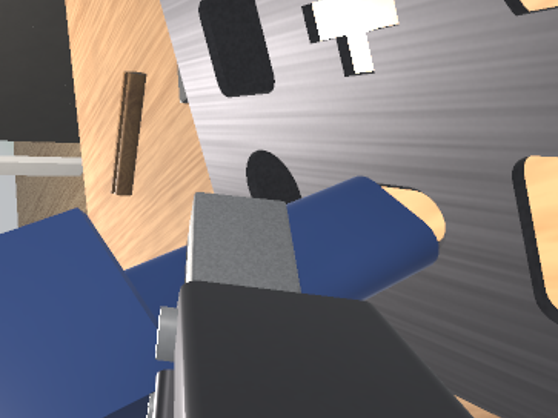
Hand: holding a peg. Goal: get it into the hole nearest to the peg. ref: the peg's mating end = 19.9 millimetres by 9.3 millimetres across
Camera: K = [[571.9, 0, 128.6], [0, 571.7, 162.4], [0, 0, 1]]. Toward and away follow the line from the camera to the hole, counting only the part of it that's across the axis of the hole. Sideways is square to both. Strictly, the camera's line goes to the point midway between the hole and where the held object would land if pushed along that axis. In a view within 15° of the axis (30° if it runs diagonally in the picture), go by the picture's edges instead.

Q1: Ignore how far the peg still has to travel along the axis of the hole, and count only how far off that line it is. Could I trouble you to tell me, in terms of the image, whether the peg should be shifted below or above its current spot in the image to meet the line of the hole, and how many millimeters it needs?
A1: Above, 0.6 mm
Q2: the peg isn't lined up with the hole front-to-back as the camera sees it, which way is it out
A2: forward, toward the camera
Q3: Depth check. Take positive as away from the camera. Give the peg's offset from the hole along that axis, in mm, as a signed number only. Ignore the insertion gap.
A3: -1.1
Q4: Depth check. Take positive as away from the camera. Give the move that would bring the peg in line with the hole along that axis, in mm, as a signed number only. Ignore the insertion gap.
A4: +1.1
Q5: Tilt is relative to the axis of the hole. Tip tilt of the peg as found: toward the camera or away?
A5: As found, the tip is tilted 5° away from the camera.
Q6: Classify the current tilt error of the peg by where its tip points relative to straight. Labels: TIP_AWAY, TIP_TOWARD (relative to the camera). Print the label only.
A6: TIP_AWAY
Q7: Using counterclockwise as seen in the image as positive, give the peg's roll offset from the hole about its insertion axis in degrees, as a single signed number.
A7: -36
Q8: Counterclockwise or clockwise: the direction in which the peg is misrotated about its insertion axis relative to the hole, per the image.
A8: clockwise
